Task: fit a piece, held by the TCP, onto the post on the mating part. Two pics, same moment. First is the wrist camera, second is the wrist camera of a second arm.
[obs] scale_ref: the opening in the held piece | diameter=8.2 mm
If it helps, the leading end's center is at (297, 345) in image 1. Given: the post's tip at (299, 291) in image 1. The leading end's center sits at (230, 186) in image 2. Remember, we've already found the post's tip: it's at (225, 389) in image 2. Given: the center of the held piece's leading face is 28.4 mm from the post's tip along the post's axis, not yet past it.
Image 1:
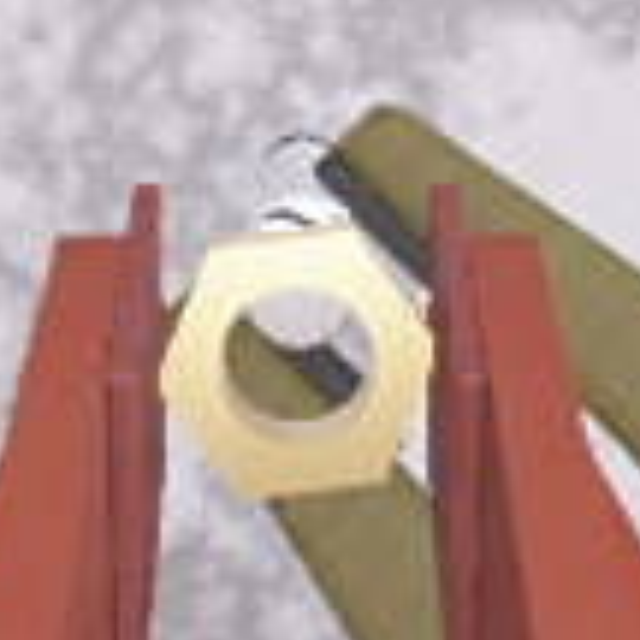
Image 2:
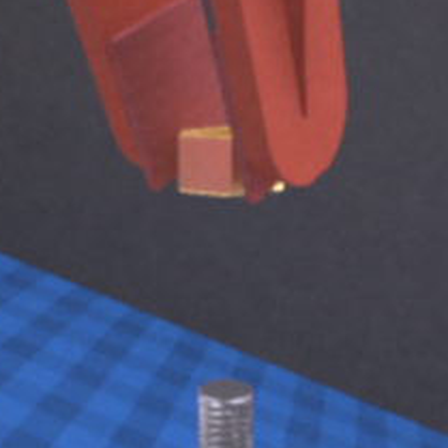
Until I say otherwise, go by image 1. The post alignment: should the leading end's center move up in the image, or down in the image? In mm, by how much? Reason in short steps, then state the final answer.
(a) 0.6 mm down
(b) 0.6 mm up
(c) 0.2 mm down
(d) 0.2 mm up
Leading end at (297, 345), post at (299, 291)
Gap along the axis ≈ 28.4 mm
Pushed straight on, it lands at (299, 281)
Its miss has a component of 9.4 px up in the image
Scale that way ≈ 15.14 px/mm
Offset = 9.4 / 15.14 = 0.6 mm
Answer: a

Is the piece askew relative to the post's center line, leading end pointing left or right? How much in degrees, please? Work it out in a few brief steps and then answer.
Leading end at (297, 345)
10 mm back along its center line: (297, 376)
If it were straight, that would be at (296, 376)
The difference has a component of 1.2 px right
At about 19.94 px/mm, that's 1.2 / 19.94 = 0.1 mm
Its back end leans asin(0.1 / 10) = 1° that way, so its leading end points left
Answer: 1° left

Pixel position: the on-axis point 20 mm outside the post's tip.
(297, 334)

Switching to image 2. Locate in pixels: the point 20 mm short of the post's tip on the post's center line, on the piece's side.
(226, 250)

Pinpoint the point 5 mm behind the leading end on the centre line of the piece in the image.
(230, 147)

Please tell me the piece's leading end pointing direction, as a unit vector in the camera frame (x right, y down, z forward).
[0.03, 0.94, 0.33]

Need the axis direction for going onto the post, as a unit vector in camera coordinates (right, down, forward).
[0.03, 0.95, 0.33]

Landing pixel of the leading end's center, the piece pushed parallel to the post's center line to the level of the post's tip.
(228, 388)

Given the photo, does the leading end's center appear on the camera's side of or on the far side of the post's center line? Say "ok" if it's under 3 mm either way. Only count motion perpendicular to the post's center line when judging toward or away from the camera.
ok

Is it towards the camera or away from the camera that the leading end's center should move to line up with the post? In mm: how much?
0.5 mm towards

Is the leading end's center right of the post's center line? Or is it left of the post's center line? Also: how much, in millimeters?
0.4 mm right
